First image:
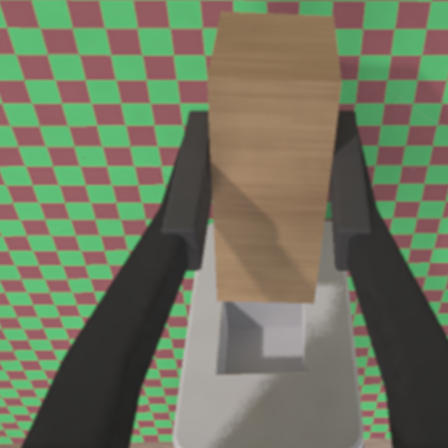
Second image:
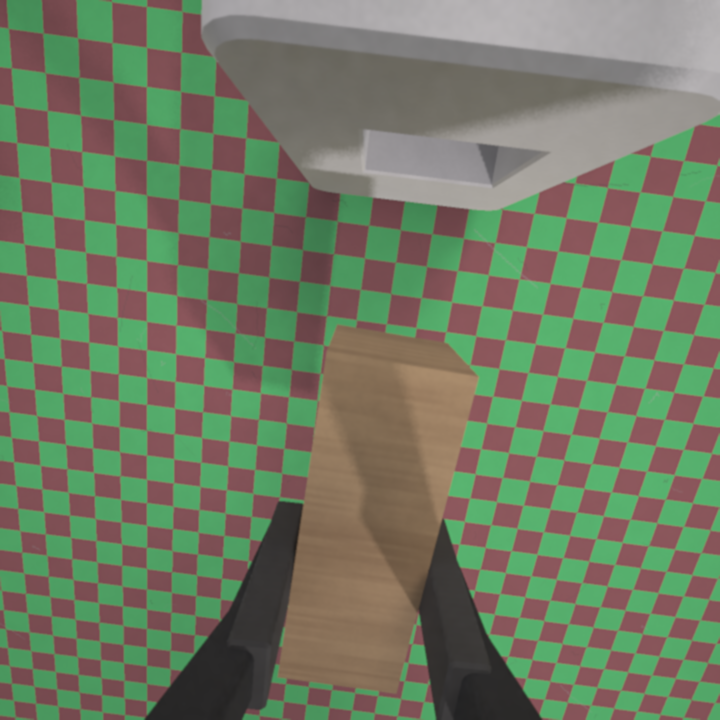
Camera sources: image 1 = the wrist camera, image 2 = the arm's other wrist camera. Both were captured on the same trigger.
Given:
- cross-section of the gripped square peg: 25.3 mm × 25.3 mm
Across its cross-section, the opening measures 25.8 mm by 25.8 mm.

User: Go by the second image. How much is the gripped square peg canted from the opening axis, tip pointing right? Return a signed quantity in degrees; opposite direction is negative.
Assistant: 3
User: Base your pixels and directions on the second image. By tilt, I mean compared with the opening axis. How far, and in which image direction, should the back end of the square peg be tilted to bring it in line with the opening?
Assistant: 3° to the right
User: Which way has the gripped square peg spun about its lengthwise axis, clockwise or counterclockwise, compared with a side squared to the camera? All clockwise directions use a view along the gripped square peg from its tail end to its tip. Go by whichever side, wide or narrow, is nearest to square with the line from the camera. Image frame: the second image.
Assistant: clockwise
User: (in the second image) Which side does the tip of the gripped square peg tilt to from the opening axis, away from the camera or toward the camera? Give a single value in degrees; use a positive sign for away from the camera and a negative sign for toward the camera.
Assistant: -1
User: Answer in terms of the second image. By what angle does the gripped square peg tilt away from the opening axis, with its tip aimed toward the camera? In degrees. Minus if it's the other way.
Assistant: 1
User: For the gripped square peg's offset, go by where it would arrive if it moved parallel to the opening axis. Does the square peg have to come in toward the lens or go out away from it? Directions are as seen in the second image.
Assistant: in
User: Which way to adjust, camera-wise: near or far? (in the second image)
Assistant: Near.
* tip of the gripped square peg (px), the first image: (267, 261)
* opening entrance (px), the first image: (262, 330)
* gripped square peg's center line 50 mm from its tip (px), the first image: (273, 123)
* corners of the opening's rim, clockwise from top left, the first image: (223, 293), (302, 292), (305, 371), (216, 373)
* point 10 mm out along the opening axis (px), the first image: (261, 312)
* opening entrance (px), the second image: (438, 164)
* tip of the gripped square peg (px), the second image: (397, 346)
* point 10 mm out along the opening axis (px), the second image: (429, 225)
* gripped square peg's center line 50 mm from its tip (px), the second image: (355, 557)
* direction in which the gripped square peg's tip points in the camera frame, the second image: [0.17, -0.95, -0.26]
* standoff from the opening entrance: 32.6 mm
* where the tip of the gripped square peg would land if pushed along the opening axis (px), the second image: (423, 164)
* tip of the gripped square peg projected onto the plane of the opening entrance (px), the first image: (270, 325)
